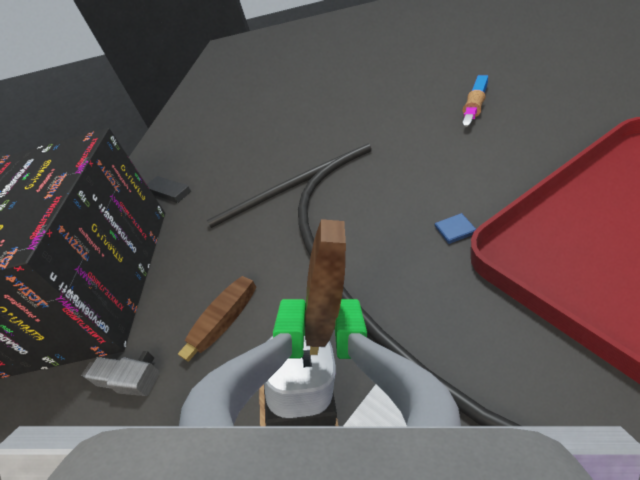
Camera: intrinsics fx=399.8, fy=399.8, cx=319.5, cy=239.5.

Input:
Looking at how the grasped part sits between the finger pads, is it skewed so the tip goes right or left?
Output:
Left
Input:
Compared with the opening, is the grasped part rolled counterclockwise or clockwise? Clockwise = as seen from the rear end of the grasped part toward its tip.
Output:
Clockwise
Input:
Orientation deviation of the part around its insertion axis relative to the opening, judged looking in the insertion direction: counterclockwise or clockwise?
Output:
clockwise
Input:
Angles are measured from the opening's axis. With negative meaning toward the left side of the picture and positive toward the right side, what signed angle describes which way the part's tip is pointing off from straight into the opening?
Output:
-3°
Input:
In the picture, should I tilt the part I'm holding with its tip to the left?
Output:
No
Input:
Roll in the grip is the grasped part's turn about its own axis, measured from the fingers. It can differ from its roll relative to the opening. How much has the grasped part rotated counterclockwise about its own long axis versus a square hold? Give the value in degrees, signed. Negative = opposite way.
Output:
0
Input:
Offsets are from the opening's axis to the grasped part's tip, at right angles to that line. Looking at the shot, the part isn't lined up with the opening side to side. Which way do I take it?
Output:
Left
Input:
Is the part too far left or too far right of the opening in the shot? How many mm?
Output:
Right, 2 mm
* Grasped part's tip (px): (313, 347)
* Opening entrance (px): (306, 358)
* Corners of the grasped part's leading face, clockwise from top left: (310, 338), (317, 339), (317, 356), (309, 355)
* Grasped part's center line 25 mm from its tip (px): (321, 303)
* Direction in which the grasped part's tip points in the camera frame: [-0.10, 0.74, 0.67]
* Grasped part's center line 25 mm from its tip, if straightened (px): (316, 303)
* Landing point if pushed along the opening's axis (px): (313, 359)
